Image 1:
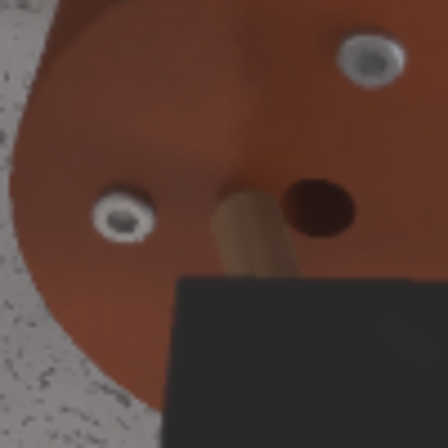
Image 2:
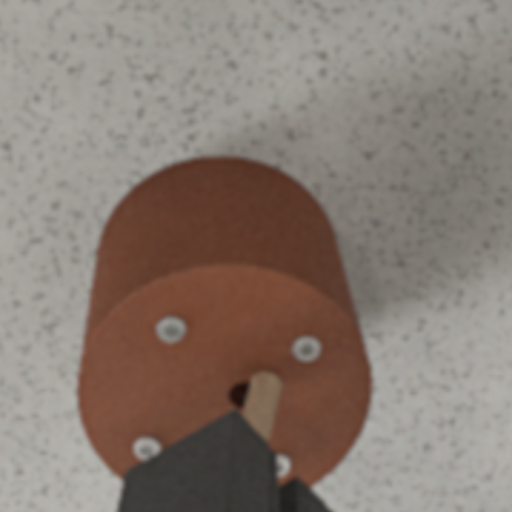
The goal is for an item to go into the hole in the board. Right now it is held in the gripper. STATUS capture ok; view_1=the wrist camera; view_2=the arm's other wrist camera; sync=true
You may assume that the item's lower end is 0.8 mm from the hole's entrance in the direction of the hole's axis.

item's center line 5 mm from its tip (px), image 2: [260, 407]
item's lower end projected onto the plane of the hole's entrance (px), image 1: [247, 206]
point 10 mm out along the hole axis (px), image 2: [247, 436]
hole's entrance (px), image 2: [244, 395]
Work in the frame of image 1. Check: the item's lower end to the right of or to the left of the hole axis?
left
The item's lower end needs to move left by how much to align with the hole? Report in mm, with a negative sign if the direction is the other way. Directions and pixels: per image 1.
-4.5
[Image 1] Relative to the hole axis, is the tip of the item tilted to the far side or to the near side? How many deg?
far side, 5 degrees
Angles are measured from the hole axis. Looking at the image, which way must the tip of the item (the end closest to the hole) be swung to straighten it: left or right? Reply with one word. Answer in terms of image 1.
right
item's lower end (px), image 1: [245, 215]
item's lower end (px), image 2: [267, 381]
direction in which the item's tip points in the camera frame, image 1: [-0.26, -0.44, 0.86]
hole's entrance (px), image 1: [317, 208]
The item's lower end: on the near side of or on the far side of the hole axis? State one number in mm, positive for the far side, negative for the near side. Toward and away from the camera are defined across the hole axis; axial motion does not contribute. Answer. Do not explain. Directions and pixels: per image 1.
0.9
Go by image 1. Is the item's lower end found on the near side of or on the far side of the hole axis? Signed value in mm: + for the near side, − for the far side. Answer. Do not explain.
-0.9
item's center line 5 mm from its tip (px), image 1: [262, 267]
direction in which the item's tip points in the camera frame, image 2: [0.21, -0.57, 0.79]
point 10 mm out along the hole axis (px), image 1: [299, 321]
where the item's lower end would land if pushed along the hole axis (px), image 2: [267, 378]
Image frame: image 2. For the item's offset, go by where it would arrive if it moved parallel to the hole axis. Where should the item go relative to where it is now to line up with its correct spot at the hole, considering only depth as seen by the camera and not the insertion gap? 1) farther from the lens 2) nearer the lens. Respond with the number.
1
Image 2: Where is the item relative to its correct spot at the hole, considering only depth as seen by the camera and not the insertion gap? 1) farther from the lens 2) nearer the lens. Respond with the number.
2
